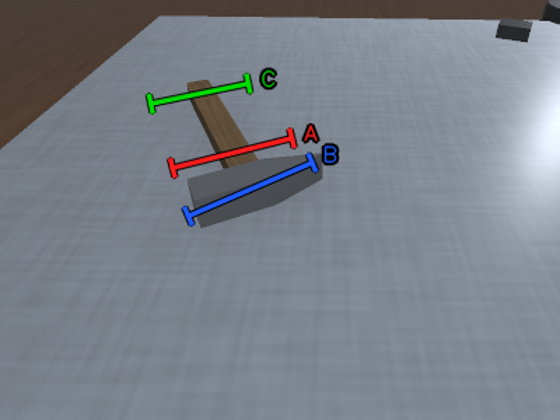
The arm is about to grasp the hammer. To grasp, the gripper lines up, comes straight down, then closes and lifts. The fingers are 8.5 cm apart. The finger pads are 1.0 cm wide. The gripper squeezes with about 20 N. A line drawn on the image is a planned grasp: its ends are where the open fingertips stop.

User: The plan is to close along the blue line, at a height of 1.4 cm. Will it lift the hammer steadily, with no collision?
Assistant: No
